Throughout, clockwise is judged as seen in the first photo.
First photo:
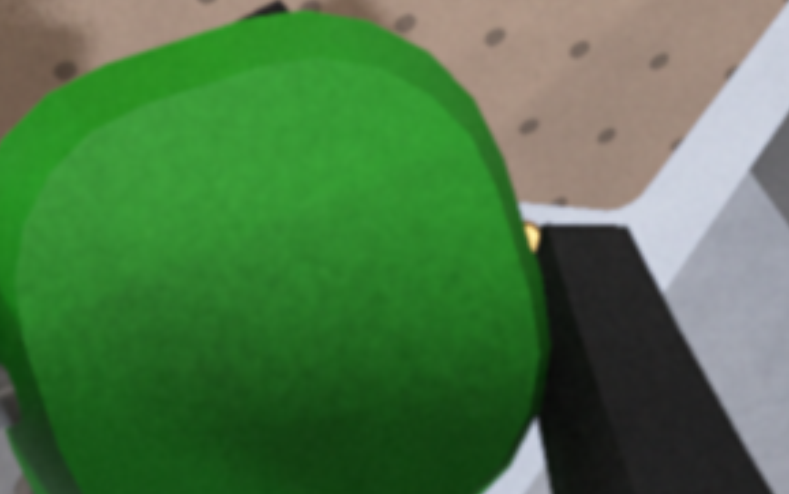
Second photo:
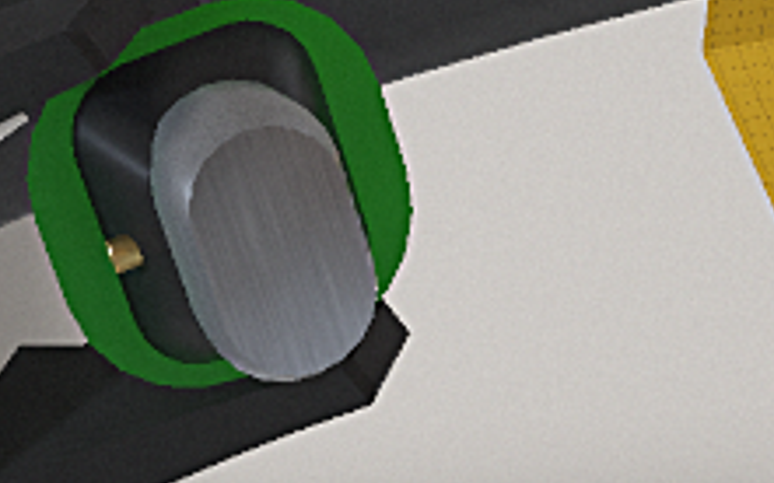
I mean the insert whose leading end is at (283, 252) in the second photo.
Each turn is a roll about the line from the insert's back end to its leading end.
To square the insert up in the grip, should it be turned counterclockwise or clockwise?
Clockwise

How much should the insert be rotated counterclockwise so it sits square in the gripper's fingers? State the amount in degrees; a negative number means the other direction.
-19
